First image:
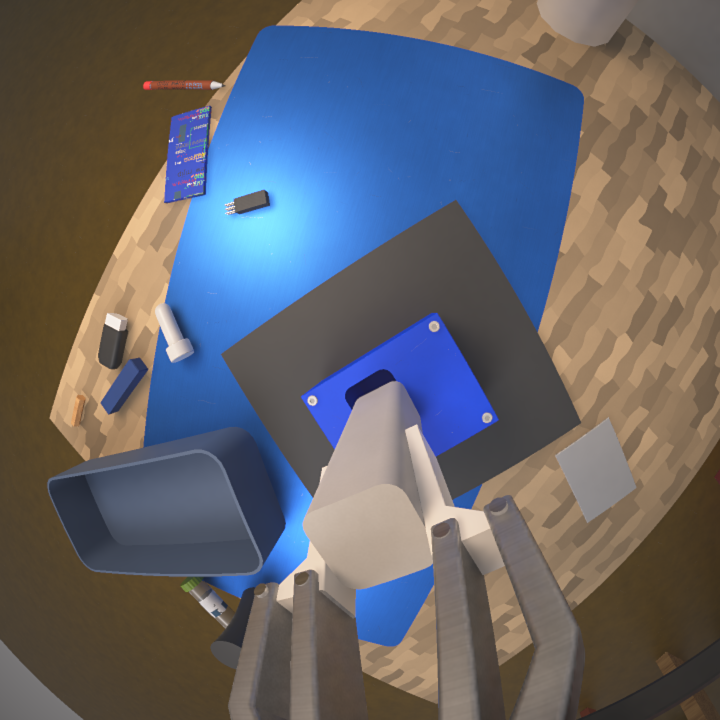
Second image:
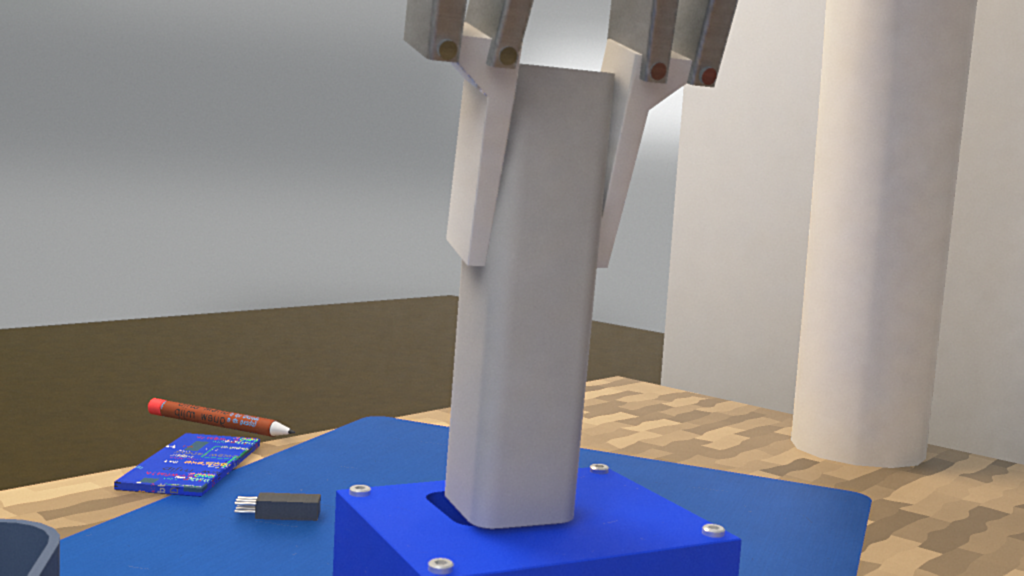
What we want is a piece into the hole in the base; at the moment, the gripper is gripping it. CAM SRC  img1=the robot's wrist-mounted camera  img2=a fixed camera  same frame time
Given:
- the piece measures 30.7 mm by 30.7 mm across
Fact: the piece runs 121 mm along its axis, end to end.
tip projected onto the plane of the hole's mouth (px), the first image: (388, 412)
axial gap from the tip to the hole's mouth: 2.5 mm
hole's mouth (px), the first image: (377, 402)
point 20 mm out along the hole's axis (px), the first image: (374, 410)
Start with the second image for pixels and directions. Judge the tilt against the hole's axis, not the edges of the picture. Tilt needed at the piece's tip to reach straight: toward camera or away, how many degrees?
Toward, 2.4°
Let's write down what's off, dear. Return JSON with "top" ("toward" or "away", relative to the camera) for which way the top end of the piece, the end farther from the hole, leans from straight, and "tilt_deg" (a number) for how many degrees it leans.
{"top": "toward", "tilt_deg": 2.4}
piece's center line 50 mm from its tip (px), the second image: (522, 331)
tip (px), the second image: (508, 504)
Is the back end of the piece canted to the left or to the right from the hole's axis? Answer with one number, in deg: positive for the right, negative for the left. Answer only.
1.2
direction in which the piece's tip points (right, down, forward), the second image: [-0.08, 0.98, 0.16]
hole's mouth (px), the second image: (489, 504)
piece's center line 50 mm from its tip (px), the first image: (383, 446)
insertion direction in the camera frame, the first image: [0.15, -0.12, 0.98]
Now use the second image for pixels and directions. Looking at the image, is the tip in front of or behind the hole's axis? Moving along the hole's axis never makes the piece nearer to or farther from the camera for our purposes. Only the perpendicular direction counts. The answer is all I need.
in front
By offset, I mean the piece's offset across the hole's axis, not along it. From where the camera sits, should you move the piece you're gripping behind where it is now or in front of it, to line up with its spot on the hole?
Behind
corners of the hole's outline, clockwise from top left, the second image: (419, 493), (512, 484), (562, 516), (461, 528)
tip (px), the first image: (387, 413)
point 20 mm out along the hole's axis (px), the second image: (493, 437)
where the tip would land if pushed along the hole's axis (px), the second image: (507, 513)
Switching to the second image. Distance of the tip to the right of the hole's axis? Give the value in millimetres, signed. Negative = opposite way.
5.4
